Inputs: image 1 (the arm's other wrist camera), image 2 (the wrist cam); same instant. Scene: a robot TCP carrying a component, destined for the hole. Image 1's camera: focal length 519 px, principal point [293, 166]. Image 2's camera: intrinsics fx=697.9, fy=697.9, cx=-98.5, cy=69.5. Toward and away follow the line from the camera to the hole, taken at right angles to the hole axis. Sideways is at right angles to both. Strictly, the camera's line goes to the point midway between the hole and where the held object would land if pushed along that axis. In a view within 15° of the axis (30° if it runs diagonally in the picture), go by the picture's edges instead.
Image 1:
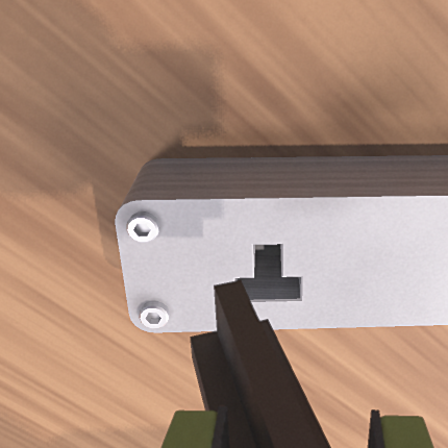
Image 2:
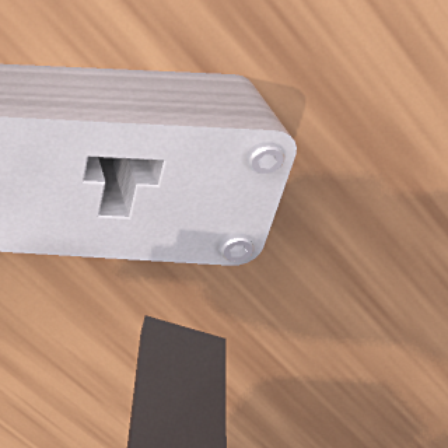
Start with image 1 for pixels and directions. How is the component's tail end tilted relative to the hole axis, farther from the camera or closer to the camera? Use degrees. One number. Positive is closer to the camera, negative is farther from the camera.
3

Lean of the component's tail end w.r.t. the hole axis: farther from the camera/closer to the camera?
Closer

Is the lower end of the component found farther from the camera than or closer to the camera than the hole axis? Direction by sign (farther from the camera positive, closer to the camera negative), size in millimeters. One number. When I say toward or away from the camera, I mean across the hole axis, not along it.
-11.3

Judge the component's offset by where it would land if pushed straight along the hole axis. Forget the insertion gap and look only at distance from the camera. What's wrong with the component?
Too close to the camera.

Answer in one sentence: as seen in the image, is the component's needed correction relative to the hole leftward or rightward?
Its needed correction is rightward.

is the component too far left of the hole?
yes

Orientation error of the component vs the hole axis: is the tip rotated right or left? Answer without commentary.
Left

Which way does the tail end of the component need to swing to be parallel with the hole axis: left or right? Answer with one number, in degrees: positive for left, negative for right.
17

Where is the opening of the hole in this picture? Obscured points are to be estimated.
[267, 273]

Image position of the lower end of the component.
[229, 316]

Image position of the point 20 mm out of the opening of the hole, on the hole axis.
[268, 342]

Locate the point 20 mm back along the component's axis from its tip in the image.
[269, 419]

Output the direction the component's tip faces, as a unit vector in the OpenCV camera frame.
[-0.34, -0.35, 0.87]

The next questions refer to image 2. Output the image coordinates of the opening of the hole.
[120, 189]

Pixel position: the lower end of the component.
[176, 351]

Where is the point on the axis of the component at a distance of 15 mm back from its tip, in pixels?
[171, 433]

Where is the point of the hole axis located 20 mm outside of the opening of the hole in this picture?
[144, 265]

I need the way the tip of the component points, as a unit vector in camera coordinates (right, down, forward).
[0.36, -0.48, 0.80]

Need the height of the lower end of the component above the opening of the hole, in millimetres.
26.8 mm

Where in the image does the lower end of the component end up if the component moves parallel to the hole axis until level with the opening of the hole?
[139, 237]

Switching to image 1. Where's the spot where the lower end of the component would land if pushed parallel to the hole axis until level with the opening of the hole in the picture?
[238, 225]
